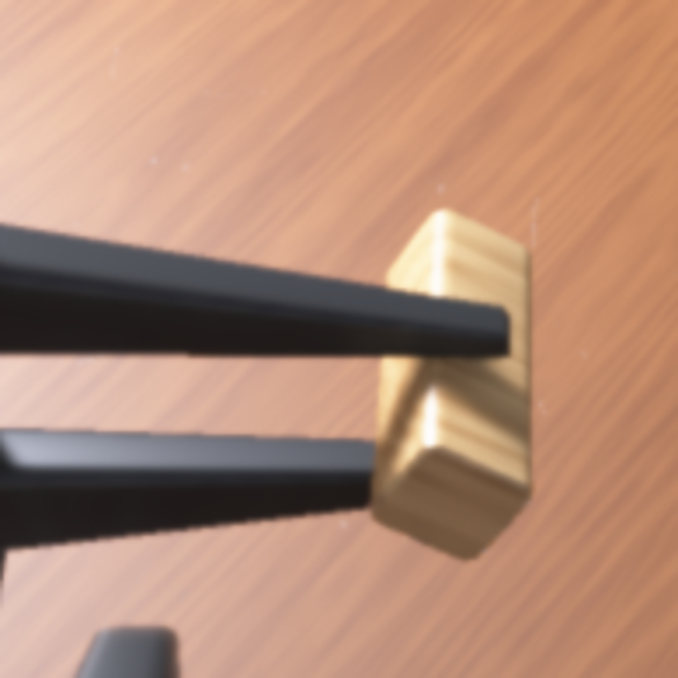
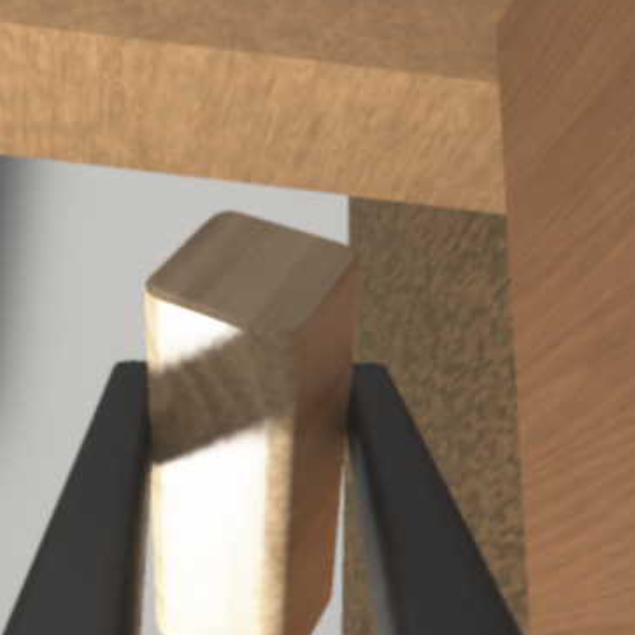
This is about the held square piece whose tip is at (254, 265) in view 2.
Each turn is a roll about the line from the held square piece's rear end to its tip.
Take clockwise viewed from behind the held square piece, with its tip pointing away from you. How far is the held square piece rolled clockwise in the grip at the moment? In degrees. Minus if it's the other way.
-29
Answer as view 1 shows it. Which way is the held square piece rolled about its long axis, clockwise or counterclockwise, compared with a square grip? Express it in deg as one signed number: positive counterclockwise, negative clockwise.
-29
